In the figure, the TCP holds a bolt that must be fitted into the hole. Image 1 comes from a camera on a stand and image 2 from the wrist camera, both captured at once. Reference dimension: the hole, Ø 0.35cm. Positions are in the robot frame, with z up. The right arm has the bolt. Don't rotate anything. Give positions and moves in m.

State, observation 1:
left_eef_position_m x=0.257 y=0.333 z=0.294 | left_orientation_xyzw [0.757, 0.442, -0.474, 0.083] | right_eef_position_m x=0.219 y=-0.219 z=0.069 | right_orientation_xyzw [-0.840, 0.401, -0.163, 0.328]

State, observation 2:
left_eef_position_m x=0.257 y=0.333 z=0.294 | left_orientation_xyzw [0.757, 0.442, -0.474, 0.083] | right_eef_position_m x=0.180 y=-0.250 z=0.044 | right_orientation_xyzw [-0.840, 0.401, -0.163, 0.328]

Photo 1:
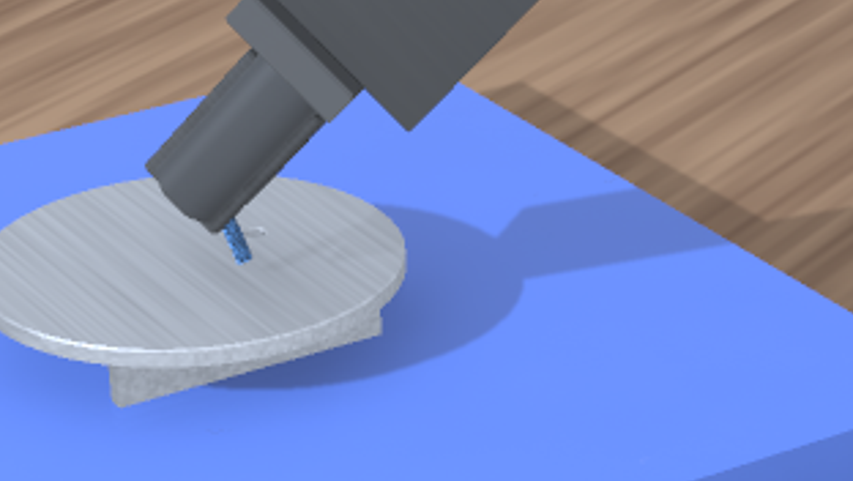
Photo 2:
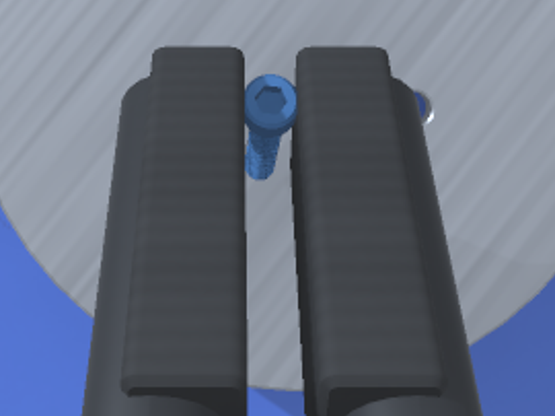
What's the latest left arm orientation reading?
[0.757, 0.442, -0.474, 0.083]
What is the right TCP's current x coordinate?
0.180 m
